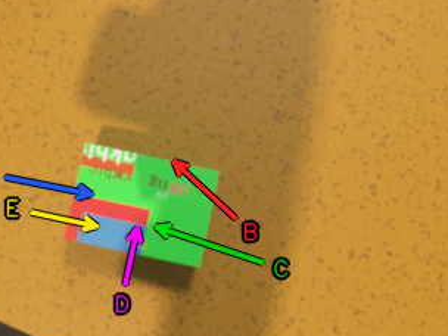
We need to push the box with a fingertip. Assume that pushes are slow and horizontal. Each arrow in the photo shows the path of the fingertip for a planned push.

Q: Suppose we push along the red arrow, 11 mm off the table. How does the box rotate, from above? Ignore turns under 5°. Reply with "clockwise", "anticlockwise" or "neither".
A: anticlockwise
